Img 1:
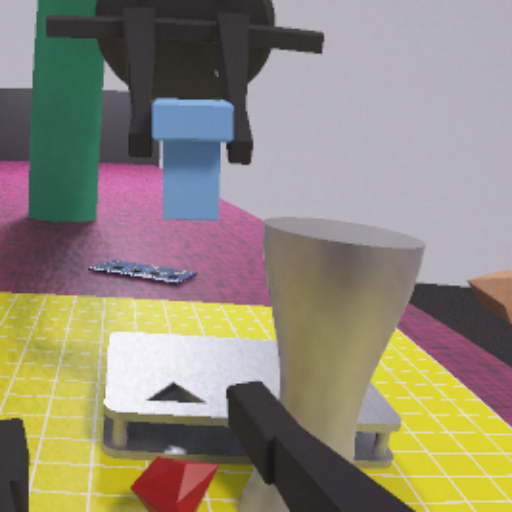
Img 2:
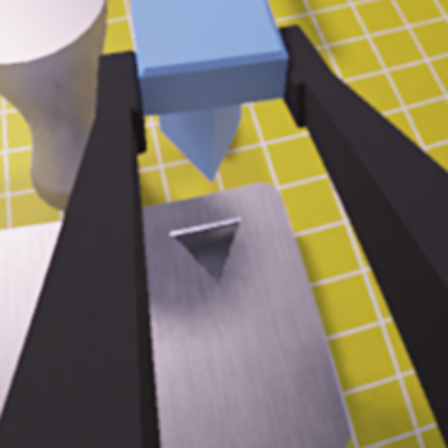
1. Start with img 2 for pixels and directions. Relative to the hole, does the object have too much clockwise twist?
Yes.

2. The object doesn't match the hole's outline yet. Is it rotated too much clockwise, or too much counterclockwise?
It's rotated too much clockwise.

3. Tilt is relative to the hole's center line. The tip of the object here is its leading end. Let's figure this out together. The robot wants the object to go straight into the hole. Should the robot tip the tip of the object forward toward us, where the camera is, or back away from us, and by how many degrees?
Back away from us, 4 degrees.

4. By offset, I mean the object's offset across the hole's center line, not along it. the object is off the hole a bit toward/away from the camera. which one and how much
toward, 2.8 mm

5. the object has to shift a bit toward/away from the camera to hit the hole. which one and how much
away, 2.8 mm

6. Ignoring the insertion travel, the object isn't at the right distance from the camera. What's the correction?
Move it farther from the camera.

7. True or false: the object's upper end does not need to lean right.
true
